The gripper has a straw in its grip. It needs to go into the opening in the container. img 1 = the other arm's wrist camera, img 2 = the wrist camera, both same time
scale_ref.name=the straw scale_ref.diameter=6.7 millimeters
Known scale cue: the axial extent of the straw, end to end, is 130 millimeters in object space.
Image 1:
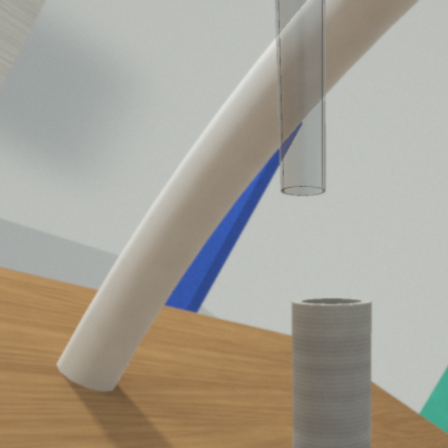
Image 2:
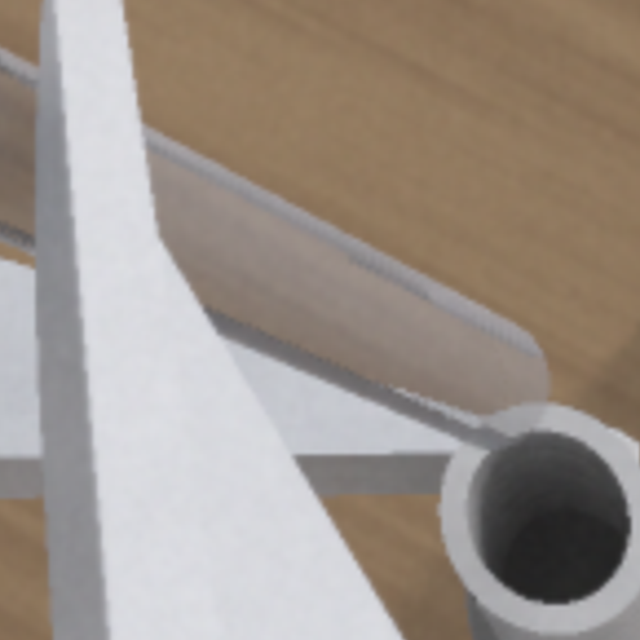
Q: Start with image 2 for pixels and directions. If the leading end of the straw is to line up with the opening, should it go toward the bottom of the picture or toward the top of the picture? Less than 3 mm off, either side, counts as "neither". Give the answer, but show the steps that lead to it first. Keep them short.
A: Tip at (490, 383), opening at (547, 516)
Gap along the axis ≈ 16.7 mm
Pushed straight in, it lands at (511, 438)
Its miss has a component of 79.6 px toward the top of the picture
Scale that way ≈ 18.44 px/mm
Offset = 79.6 / 18.44 = 4.3 mm
Answer: down
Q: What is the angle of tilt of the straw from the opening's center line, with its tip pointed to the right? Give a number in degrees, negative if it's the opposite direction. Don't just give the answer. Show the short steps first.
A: Tip at (490, 383)
30 mm back along its center line: (242, 263)
If it were straight, that would be at (438, 250)
The difference has a component of 199.0 px to the left
At about 22.13 px/mm, that's 199.0 / 22.13 = 9.0 mm
Its tail end leans asin(9.0 / 30) = 17° that way, so its tip points to the right
Answer: 17
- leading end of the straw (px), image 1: (303, 190)
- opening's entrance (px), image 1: (331, 301)
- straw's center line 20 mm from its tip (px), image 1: (301, 43)
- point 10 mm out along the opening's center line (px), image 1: (331, 236)
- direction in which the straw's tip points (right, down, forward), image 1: [-0.01, 0.92, 0.39]
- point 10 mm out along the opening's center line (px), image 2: (536, 488)
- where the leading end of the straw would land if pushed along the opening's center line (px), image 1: (303, 302)
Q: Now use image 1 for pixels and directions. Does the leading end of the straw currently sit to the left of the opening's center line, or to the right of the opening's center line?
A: left
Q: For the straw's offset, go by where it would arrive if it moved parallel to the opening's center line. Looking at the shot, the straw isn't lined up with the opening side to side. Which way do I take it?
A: Right
